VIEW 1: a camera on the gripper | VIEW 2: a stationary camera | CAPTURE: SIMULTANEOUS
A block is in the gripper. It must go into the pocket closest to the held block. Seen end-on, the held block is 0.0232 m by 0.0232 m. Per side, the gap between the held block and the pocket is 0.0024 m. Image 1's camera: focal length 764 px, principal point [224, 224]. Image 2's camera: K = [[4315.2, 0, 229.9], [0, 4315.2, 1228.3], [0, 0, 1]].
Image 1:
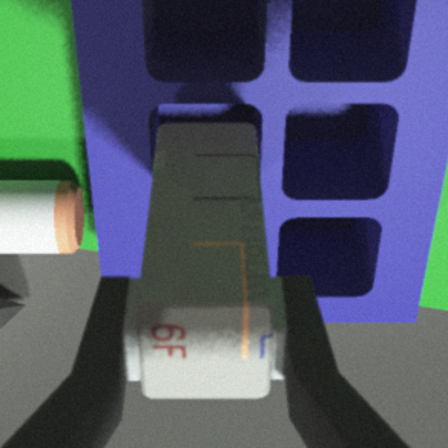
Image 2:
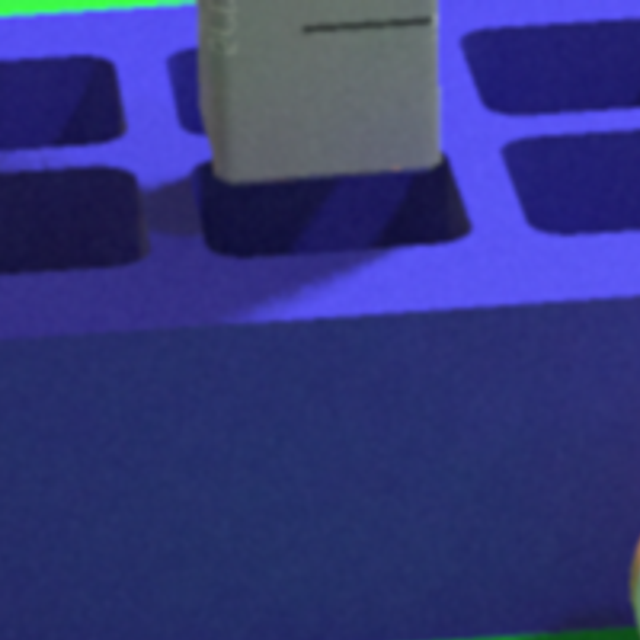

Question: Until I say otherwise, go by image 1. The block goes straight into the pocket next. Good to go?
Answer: Yes. It's lined up and straight, so slide it straight in.
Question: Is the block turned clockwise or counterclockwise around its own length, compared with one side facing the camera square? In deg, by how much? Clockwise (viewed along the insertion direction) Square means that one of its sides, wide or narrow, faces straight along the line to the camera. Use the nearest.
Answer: Counterclockwise, 1 degree
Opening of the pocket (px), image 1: [206, 154]
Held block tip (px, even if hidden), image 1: [207, 164]
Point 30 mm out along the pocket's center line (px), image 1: [205, 221]
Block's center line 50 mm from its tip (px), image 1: [206, 296]
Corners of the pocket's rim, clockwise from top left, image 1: [147, 103], [263, 103], [259, 200], [153, 200]
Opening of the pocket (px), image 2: [328, 199]
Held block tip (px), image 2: [318, 138]
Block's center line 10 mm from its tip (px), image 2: [315, 45]
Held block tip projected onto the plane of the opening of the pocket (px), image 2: [319, 199]
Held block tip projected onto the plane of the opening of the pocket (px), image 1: [207, 150]
